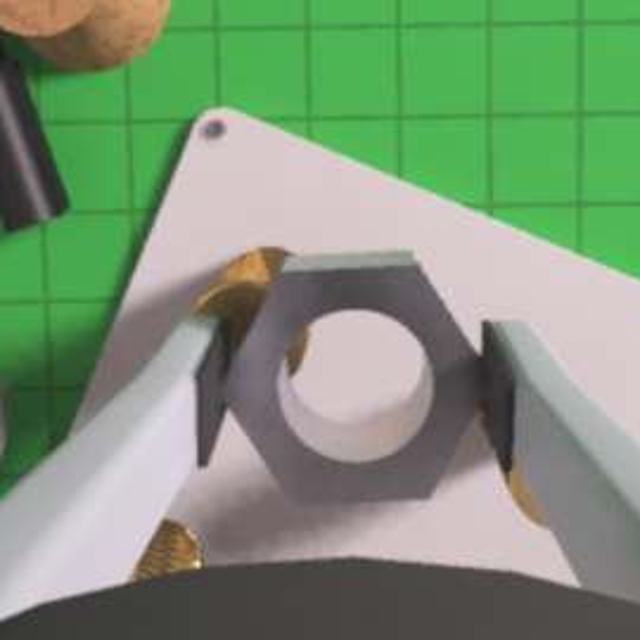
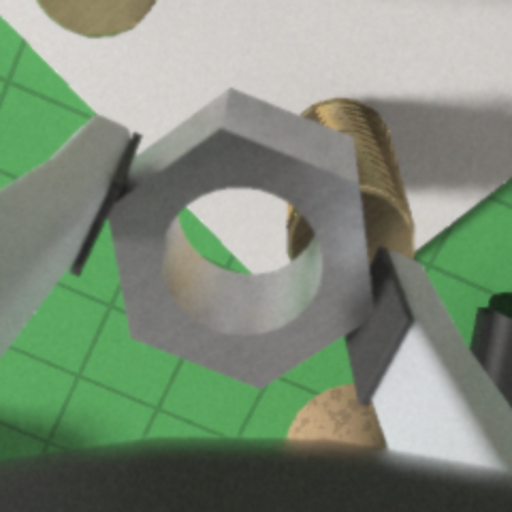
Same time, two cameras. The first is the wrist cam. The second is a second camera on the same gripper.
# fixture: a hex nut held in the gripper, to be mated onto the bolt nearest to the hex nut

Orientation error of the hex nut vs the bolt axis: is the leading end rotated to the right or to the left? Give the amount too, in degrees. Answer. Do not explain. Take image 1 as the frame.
0 deg

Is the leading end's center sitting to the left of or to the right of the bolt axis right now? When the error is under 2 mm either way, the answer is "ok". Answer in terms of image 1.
right

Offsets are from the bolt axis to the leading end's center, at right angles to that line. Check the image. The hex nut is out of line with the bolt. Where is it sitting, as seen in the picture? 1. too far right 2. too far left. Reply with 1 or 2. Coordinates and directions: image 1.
1

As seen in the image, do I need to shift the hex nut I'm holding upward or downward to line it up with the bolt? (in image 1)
upward

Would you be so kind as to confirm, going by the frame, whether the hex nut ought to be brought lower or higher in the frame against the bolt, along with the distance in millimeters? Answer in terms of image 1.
Higher, 1 mm
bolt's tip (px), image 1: [244, 341]
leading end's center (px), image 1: [354, 357]
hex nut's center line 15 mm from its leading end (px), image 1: [355, 378]
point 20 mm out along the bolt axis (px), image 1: [231, 367]
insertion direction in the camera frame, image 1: [0.00, -0.08, 1.00]
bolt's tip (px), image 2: [351, 246]
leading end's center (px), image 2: [248, 209]
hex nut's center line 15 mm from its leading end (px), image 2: [243, 247]
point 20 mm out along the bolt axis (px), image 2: [357, 300]
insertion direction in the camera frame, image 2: [0.06, -0.27, 0.96]
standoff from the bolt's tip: 7 mm
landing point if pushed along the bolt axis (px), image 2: [250, 192]
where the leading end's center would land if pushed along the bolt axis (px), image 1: [354, 348]
